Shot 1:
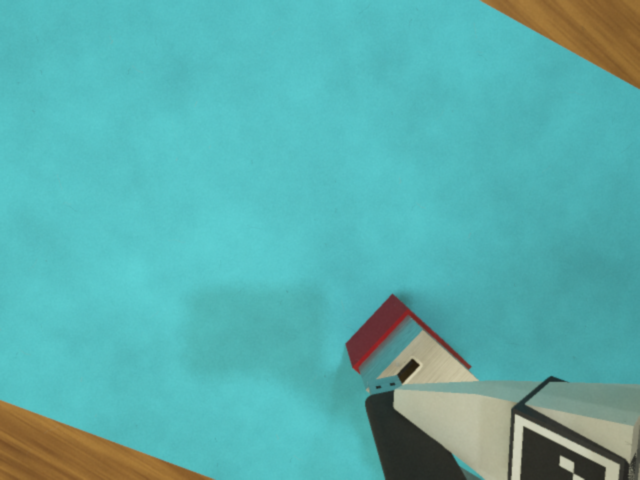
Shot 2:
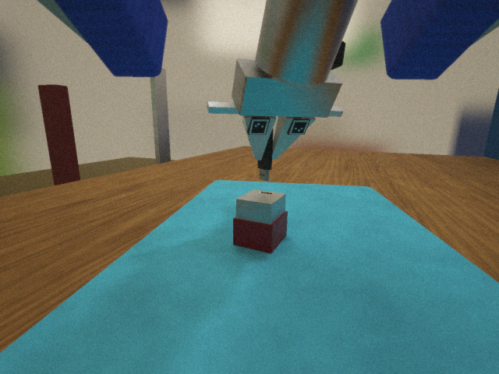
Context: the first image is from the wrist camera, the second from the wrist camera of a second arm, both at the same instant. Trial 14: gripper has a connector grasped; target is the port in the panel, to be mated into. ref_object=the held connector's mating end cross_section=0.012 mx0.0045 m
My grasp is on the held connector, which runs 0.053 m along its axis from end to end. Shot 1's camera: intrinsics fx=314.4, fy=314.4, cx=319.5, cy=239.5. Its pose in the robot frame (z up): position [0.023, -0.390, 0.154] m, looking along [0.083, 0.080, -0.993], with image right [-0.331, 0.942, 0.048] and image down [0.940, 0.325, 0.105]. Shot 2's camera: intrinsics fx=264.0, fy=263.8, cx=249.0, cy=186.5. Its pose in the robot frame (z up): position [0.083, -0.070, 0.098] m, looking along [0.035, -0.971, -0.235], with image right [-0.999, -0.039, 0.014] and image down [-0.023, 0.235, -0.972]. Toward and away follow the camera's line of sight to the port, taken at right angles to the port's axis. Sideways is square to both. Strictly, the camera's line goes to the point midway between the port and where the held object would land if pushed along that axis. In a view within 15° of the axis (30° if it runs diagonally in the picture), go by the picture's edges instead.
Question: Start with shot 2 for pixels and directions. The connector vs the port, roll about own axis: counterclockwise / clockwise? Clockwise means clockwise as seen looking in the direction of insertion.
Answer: clockwise
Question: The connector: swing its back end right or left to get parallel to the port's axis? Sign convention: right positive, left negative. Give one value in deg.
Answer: -0.6
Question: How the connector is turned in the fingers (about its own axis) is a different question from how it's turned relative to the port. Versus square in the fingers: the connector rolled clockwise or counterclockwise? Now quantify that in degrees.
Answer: counterclockwise, 10.8°
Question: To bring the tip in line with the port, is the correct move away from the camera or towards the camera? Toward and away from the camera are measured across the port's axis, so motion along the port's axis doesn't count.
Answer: towards
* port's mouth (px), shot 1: [406, 372]
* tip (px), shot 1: [383, 383]
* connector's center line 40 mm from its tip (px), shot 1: [418, 465]
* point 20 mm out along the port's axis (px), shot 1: [424, 401]
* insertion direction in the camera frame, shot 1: [-0.05, -0.10, 0.99]
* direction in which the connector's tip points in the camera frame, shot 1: [-0.03, -0.09, 1.00]
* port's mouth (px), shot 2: [266, 193]
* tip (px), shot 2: [263, 180]
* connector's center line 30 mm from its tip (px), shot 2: [265, 151]
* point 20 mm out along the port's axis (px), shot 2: [267, 173]
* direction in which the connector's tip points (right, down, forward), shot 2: [-0.03, 0.98, 0.21]
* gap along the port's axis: 10.5 mm
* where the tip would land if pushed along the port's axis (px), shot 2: [263, 189]
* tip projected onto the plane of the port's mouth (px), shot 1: [376, 369]
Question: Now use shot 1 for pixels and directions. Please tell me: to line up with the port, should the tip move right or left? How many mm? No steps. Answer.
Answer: right, 10.4 mm
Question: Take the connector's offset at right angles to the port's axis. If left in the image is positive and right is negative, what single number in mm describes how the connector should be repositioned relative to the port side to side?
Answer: -10.4 mm
